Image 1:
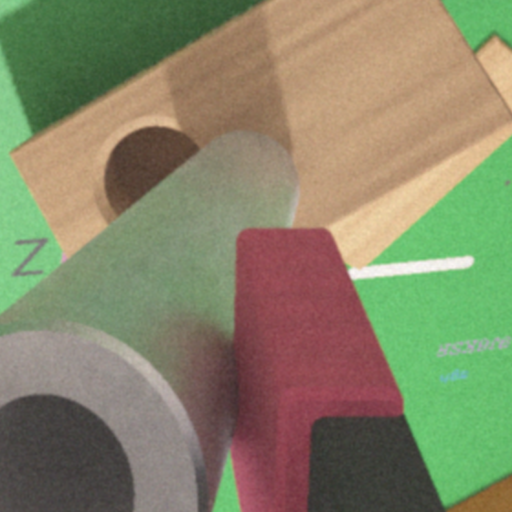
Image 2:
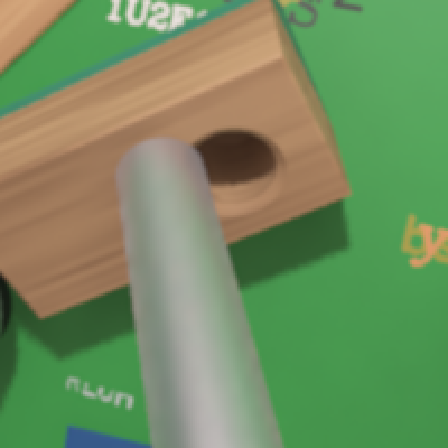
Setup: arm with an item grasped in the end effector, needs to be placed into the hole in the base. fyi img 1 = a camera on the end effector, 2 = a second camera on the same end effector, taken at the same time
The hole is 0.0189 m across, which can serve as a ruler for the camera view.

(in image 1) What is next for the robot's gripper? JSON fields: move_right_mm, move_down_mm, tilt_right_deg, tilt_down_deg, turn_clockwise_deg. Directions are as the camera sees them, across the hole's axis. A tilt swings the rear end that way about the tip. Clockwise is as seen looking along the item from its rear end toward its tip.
{"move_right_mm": -15.1, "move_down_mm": 0.0, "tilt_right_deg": 8, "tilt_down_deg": 1, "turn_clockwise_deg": 0}
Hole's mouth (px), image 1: [156, 181]
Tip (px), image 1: [245, 184]
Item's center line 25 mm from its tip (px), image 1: [229, 208]
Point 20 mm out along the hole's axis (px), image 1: [152, 201]
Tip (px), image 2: [160, 174]
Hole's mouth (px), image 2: [232, 173]
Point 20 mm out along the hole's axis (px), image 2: [238, 234]
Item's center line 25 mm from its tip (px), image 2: [176, 254]
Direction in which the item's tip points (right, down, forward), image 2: [-0.18, -0.57, 0.80]
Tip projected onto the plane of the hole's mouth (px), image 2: [160, 170]
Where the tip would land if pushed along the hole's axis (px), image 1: [245, 183]
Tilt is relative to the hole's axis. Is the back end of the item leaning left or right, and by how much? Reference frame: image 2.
Right, 8°
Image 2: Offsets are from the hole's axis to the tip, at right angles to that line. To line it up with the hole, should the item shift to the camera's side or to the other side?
the other side
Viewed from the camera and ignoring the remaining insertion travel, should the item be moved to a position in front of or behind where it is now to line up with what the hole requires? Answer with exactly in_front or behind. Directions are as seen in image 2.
behind
